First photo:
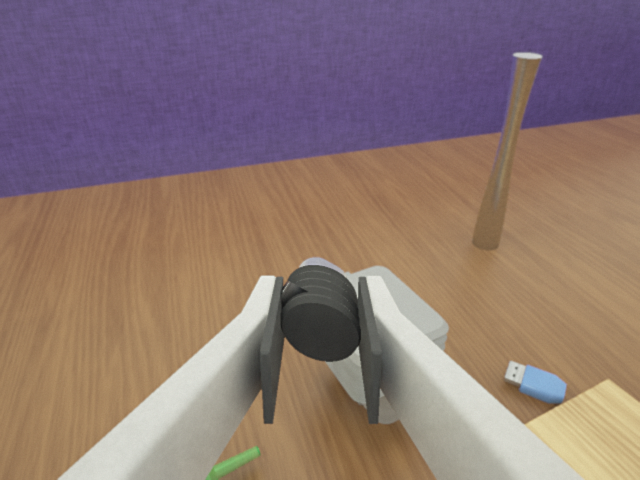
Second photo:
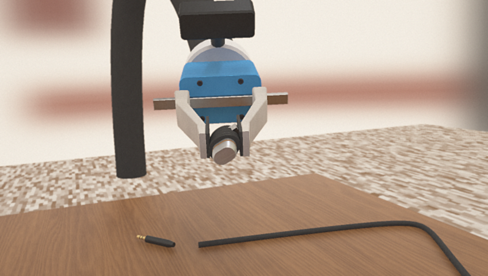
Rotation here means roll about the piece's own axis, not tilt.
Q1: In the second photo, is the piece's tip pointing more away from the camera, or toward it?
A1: toward
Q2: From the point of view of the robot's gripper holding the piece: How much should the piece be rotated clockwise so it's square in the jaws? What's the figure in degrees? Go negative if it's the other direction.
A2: -31
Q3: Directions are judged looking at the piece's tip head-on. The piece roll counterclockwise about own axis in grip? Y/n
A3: yes
